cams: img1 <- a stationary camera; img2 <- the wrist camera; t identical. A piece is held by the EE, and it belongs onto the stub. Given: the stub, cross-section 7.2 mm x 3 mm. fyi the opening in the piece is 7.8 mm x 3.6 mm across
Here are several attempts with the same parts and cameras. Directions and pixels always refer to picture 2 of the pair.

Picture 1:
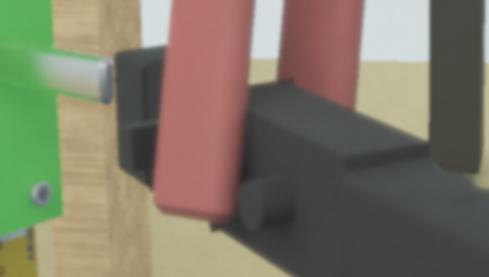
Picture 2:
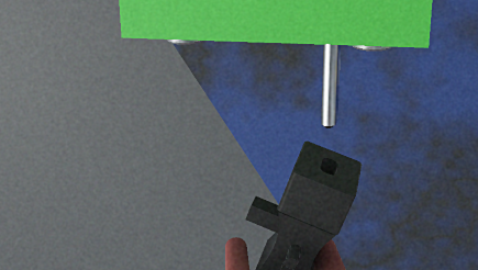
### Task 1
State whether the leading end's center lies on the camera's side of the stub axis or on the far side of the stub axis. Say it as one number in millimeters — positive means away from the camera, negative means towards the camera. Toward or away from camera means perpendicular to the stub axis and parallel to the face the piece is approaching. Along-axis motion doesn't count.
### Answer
2
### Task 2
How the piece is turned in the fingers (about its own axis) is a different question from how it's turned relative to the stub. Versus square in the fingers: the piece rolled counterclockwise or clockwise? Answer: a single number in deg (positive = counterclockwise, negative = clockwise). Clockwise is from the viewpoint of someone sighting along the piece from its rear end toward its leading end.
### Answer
16
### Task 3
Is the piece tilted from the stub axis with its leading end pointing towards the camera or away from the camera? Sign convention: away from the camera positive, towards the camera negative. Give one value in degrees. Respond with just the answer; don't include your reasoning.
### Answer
-3
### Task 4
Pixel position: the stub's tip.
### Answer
(329, 123)
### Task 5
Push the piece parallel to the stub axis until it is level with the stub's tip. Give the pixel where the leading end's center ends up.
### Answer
(330, 120)
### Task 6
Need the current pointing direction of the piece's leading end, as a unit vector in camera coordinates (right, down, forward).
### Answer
[0.29, -0.87, -0.40]

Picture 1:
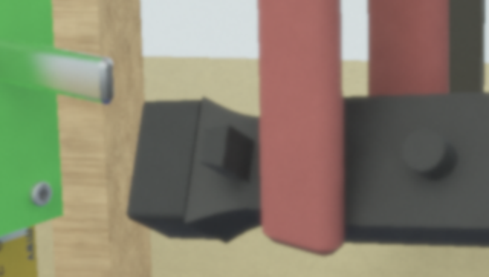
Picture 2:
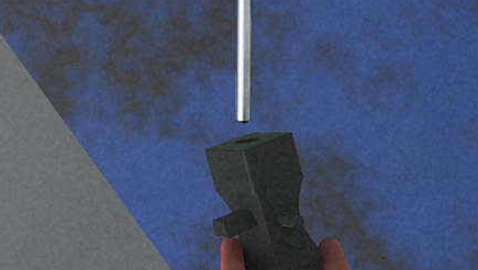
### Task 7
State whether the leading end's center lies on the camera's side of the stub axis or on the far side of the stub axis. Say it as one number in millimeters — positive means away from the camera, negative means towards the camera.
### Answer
13
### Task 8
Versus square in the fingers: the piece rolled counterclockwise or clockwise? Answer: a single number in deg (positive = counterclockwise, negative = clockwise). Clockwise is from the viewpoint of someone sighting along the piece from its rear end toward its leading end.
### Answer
-30
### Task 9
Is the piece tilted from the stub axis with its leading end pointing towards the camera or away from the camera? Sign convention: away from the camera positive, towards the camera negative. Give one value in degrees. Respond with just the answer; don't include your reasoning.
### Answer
6
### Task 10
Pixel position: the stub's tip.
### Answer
(242, 120)
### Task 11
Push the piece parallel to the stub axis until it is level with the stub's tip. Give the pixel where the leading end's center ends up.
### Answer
(247, 106)
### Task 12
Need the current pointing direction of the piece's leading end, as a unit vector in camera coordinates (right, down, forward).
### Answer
[-0.26, -0.96, -0.11]

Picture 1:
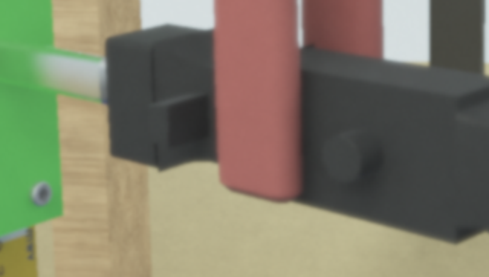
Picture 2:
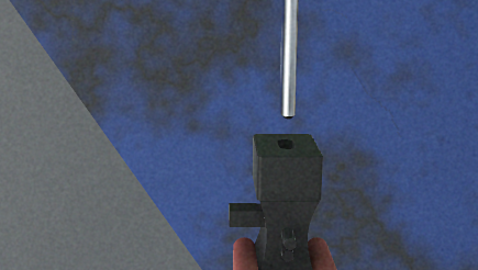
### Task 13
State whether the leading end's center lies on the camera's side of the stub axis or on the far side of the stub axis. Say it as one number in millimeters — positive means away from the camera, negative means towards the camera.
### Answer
0
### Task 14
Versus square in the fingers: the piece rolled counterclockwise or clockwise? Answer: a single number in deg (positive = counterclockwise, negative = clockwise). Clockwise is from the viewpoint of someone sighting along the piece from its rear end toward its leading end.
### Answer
0
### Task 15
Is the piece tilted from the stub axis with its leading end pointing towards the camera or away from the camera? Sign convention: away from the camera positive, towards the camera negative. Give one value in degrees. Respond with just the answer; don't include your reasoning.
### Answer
0
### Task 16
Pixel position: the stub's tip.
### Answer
(287, 115)
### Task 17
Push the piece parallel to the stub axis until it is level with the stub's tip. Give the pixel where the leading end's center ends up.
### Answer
(287, 115)
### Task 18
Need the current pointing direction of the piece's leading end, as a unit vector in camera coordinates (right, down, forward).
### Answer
[0.00, -0.97, -0.24]

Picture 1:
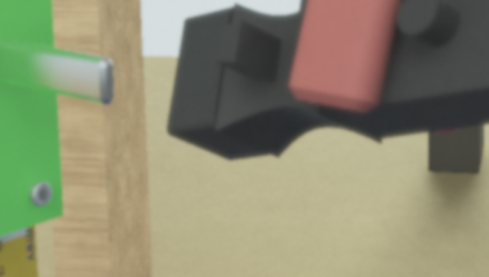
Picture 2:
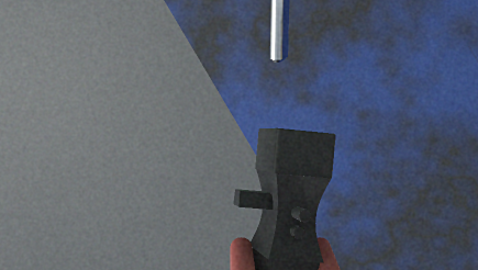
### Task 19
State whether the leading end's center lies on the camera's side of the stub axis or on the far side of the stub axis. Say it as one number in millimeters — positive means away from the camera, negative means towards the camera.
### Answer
-1
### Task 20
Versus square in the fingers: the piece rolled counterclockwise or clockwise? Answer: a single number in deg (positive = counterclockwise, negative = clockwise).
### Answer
-10
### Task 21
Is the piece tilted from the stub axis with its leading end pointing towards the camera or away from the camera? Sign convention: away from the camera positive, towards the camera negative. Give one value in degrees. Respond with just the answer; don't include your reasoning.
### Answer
16
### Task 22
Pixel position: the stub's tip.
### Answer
(278, 60)
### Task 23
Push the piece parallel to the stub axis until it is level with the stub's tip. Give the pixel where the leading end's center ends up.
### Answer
(297, 62)
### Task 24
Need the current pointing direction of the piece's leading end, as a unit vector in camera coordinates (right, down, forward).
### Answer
[0.09, -1.00, 0.03]
